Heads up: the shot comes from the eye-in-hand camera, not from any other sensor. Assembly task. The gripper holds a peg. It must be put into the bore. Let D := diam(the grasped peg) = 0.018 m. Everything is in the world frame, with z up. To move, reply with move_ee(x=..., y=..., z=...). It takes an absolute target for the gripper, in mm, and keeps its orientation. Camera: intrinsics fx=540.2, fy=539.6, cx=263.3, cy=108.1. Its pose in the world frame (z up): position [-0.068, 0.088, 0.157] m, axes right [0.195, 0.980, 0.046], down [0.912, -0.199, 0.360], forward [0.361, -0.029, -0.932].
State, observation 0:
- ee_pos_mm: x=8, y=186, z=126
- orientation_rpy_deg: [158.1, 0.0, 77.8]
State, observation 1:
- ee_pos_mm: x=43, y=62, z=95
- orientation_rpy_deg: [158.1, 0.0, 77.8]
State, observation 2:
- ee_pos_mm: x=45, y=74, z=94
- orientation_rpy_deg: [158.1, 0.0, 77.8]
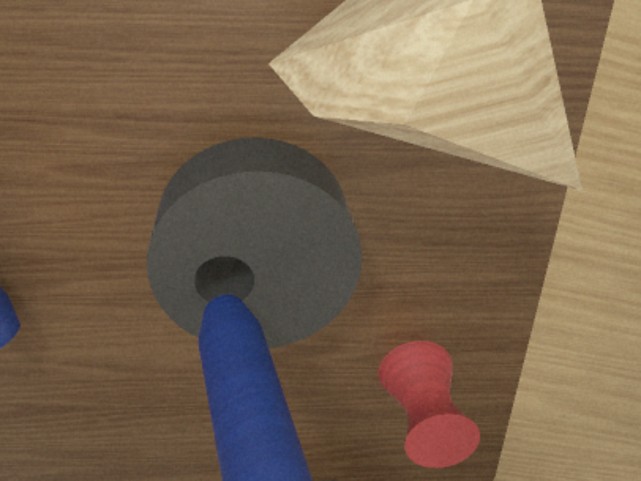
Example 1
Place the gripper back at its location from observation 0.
move_ee(x=8, y=186, z=126)
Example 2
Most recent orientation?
[158.1, 0.0, 77.8]
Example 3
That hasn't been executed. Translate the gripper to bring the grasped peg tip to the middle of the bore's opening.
move_ee(x=40, y=75, z=87)
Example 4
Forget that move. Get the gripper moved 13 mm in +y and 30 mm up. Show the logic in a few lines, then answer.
Now at x=45, y=74, z=94
Move by x=0, y=13, z=30
x: 45 + 0 = 45
y: 74 + 13 = 87
z: 94 + 30 = 124
Answer: move_ee(x=45, y=87, z=124)
